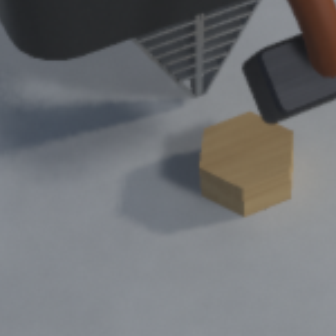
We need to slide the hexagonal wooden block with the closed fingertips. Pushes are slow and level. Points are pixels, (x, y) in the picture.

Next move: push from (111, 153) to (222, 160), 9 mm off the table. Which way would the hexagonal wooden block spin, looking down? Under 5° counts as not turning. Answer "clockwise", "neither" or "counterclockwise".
neither

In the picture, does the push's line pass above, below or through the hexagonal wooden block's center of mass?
Through it

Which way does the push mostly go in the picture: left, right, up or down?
right
